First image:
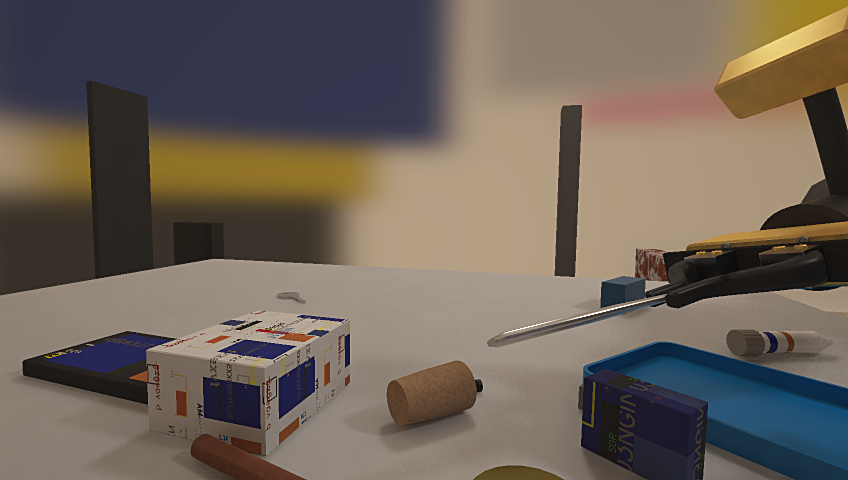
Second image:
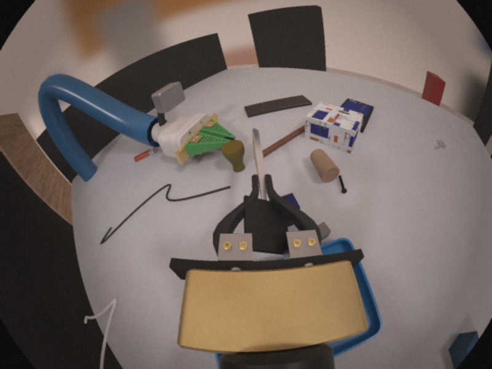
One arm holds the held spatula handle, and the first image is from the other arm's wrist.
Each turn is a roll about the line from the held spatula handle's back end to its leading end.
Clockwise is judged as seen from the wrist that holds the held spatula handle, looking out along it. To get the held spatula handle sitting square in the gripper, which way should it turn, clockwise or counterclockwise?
counterclockwise

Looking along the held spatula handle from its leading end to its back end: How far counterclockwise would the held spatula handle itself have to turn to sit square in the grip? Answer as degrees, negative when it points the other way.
-23

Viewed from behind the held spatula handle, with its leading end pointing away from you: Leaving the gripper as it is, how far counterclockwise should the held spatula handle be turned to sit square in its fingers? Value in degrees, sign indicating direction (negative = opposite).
+23
